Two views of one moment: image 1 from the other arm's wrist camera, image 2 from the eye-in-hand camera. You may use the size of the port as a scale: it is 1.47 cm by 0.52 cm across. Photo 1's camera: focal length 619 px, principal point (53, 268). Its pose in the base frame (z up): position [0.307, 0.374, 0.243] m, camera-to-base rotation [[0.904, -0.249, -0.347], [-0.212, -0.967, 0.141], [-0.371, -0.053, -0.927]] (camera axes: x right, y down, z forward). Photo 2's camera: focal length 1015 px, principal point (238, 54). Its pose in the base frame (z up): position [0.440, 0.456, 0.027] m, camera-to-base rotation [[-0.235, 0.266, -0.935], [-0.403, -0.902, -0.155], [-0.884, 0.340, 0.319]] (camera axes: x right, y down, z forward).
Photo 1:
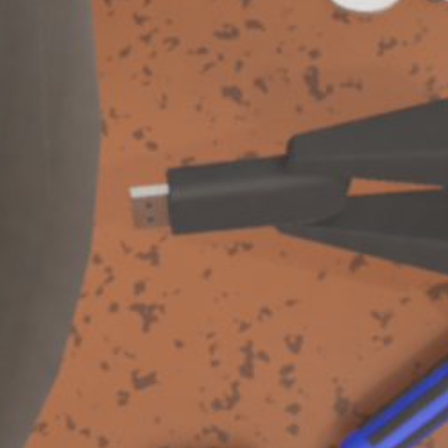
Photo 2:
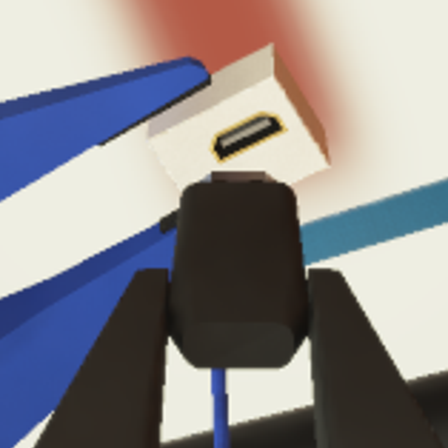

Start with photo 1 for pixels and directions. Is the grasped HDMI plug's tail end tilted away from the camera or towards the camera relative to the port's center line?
Away
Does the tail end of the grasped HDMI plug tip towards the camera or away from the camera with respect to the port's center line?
Away
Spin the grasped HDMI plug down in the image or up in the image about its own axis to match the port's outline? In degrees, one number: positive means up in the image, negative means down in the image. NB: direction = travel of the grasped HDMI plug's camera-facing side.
-30
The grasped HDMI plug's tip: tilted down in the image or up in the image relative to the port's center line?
Down
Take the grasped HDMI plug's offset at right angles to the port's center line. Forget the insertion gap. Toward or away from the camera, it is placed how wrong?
Too far away from the camera
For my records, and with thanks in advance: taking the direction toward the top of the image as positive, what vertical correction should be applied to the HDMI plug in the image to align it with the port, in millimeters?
-4.6 mm
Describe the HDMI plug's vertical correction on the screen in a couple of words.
Move it down
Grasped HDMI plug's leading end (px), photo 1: (131, 207)
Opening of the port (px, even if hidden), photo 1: (31, 227)
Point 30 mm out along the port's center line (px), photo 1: (149, 225)
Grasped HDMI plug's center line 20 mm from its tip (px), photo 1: (214, 198)
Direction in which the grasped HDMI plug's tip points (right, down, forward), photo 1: [-0.98, 0.09, 0.18]
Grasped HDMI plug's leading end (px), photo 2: (238, 182)
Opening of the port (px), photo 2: (245, 135)
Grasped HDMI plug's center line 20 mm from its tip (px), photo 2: (238, 237)
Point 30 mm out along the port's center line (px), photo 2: (246, 217)
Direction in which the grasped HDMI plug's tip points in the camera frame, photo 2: [0.00, -0.33, 0.95]
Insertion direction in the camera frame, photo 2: [0.00, -0.42, 0.91]
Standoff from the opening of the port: 25.6 mm
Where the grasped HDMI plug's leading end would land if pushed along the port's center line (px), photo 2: (238, 115)
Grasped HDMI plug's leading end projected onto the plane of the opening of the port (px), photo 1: (32, 209)
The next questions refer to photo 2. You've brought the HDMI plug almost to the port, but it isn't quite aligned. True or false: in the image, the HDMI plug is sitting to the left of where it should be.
True
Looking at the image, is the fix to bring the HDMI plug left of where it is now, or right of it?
The fix is to bring it right.
